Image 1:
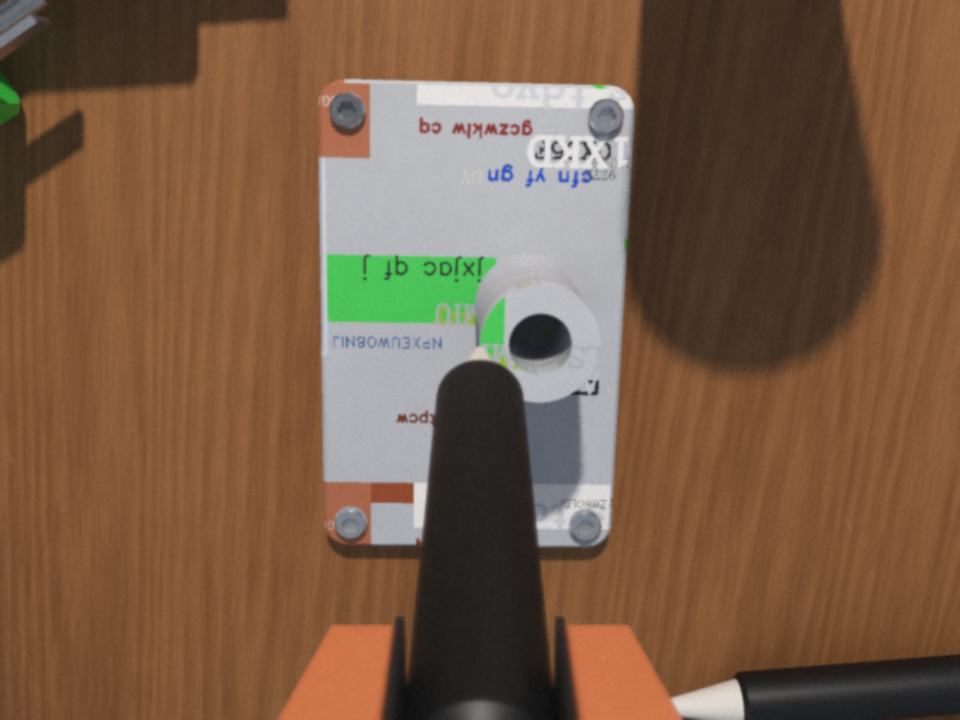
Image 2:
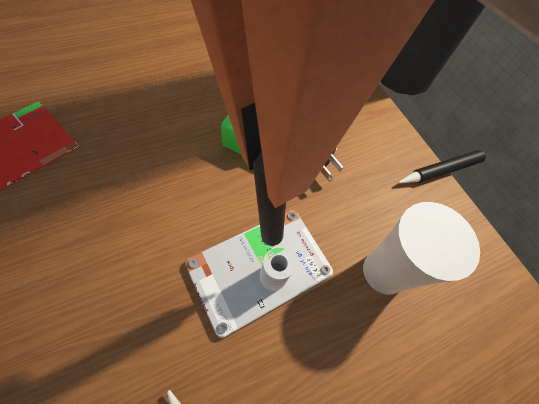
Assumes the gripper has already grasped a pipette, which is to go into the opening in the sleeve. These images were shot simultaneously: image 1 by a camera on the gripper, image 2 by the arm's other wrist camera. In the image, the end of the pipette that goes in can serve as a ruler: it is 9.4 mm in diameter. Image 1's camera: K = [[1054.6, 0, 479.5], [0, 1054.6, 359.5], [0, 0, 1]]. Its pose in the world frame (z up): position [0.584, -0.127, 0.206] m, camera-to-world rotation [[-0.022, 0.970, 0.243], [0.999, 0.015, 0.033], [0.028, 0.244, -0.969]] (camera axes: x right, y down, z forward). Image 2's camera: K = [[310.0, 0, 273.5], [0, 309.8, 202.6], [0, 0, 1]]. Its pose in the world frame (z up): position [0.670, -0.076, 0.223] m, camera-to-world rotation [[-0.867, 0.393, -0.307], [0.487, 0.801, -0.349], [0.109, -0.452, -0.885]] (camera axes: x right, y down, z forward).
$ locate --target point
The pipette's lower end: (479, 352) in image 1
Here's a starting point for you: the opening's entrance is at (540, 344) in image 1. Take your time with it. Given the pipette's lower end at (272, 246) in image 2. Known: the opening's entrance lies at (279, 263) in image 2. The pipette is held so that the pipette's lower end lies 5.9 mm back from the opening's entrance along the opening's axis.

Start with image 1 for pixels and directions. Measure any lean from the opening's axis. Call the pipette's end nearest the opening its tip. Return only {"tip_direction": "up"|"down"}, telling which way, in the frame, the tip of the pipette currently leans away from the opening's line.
{"tip_direction": "up"}
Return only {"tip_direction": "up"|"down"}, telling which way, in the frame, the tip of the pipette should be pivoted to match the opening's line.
{"tip_direction": "down"}
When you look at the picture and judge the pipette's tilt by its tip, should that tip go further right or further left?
The tip should go further left.
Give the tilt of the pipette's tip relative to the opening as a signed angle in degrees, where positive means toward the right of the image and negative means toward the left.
+2°
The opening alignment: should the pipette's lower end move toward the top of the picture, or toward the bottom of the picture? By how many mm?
0.2 mm down
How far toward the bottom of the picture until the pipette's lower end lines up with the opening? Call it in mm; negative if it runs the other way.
0.2
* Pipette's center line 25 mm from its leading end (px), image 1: (479, 415)
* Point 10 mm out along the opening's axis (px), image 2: (281, 258)
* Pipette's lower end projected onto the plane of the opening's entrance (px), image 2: (271, 249)
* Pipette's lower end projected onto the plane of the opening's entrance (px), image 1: (478, 343)
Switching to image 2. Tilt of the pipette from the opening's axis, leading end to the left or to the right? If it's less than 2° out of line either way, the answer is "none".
Right
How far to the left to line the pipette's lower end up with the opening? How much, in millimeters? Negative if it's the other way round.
-7.6
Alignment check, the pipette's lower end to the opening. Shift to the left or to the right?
Right
